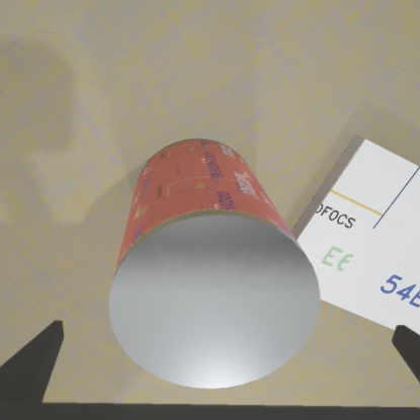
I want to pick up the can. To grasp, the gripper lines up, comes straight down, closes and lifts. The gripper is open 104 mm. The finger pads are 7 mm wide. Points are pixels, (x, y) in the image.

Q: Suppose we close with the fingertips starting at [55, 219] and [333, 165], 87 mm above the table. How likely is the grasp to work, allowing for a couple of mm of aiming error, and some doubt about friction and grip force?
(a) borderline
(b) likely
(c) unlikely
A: c
